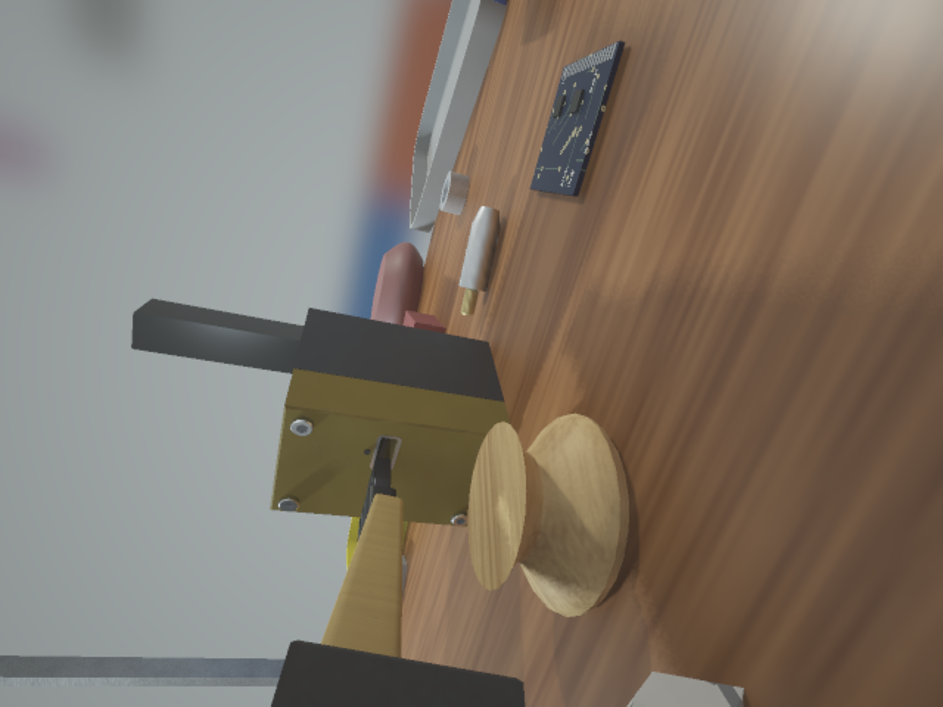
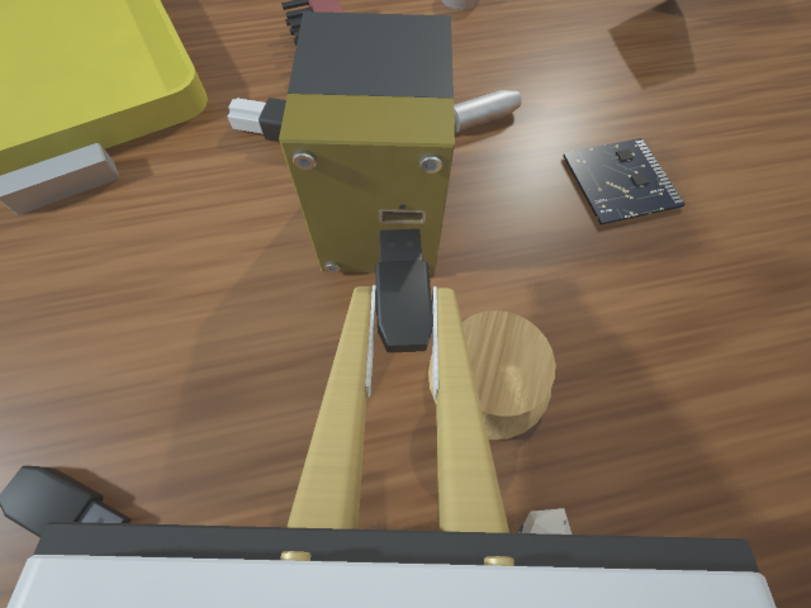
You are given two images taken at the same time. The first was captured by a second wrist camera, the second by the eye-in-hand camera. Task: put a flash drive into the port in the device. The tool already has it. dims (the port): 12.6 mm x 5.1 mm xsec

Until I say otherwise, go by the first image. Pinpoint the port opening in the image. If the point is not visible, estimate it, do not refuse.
[385, 453]
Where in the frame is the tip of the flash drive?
[379, 473]
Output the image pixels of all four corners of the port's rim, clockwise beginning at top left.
[381, 437], [398, 439], [389, 469], [372, 467]
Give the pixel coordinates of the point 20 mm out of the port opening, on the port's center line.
[384, 509]
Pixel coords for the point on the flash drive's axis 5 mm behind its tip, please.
[378, 485]
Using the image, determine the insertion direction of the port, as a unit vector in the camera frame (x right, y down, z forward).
[-0.12, -0.58, 0.80]
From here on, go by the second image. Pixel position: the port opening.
[402, 217]
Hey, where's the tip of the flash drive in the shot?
[399, 233]
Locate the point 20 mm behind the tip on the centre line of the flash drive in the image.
[403, 291]
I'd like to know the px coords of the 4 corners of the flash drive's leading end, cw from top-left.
[379, 229], [419, 228], [419, 237], [379, 238]
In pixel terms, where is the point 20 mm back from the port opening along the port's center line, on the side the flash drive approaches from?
[400, 273]
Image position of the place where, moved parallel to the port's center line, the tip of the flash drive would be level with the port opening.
[400, 213]
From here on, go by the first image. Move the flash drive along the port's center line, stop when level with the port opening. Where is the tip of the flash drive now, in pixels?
[379, 454]
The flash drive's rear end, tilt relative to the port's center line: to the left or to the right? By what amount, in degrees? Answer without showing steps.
1.1° left
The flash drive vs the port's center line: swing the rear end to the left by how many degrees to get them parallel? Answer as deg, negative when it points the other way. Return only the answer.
-1.1
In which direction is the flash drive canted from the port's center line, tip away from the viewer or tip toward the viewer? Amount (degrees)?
4.7° away
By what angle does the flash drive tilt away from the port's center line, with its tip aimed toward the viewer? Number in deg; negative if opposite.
-4.7
